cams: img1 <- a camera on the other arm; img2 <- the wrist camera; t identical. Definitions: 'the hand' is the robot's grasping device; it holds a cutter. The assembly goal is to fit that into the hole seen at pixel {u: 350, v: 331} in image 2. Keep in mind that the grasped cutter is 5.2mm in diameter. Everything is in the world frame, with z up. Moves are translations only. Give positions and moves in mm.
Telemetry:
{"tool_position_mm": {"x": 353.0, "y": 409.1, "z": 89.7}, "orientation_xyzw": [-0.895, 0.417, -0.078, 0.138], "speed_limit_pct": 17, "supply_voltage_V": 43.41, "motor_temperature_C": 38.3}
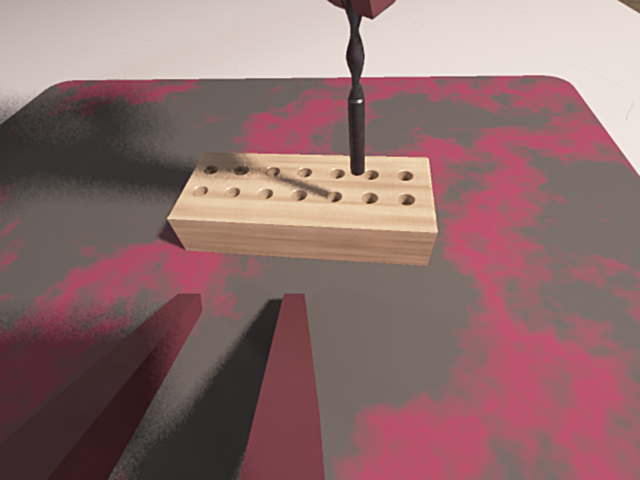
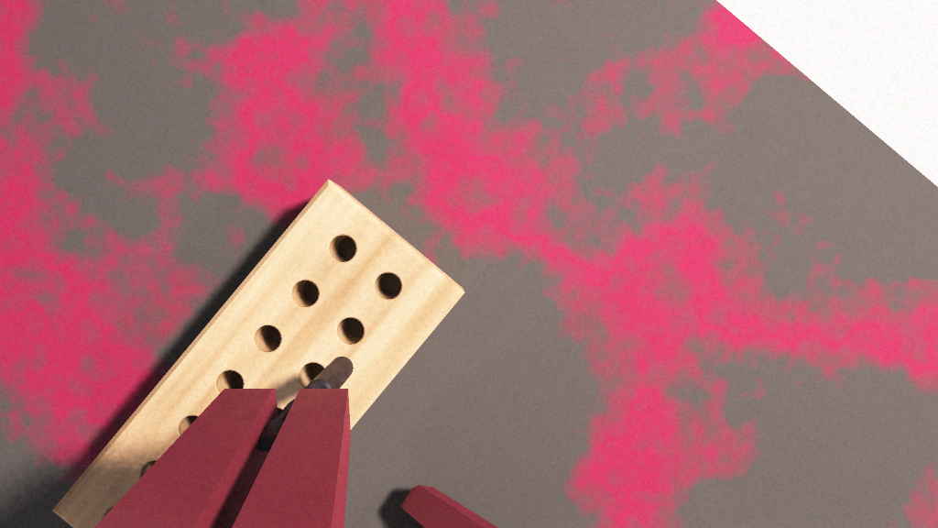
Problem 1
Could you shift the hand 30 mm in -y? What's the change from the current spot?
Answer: {"x": 0.0, "y": -30.0, "z": 0.0}

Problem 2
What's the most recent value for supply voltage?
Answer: 43.41 V
